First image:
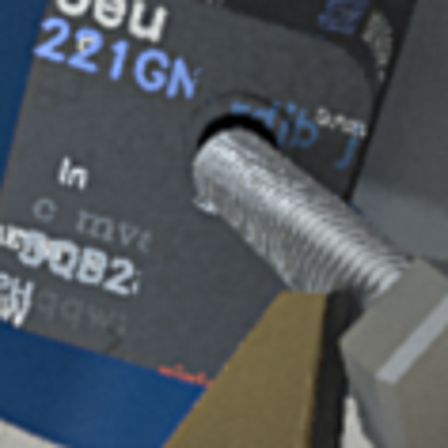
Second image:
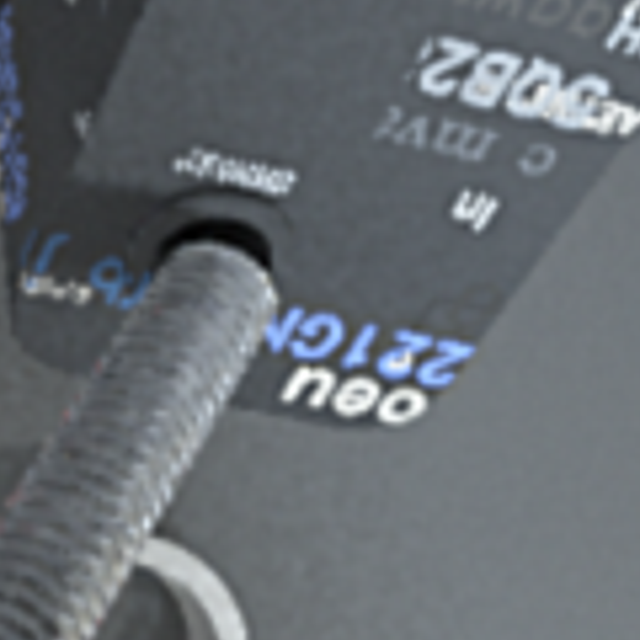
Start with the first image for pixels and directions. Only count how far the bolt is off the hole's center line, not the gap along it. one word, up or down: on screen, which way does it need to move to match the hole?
up
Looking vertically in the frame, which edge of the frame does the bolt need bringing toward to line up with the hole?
The top edge
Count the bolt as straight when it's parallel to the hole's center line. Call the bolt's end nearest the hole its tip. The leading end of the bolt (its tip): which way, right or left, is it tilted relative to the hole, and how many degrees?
Left, 29°
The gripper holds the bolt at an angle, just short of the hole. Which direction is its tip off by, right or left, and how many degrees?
Left, 29 degrees
